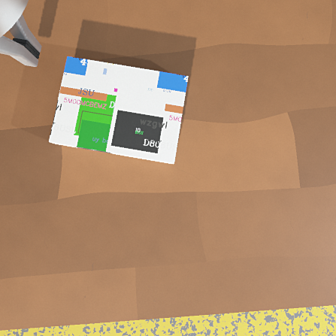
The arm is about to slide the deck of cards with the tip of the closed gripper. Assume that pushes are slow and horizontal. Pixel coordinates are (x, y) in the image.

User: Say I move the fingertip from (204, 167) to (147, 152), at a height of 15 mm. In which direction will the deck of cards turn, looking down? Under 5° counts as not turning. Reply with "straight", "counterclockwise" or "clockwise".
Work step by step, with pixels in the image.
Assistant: In the image, it goes mostly left.
The center of mass is at (120, 110).
The push's line passes below the center of mass.
Pushing left, below the center of mass, turns it clockwise.
Answer: clockwise
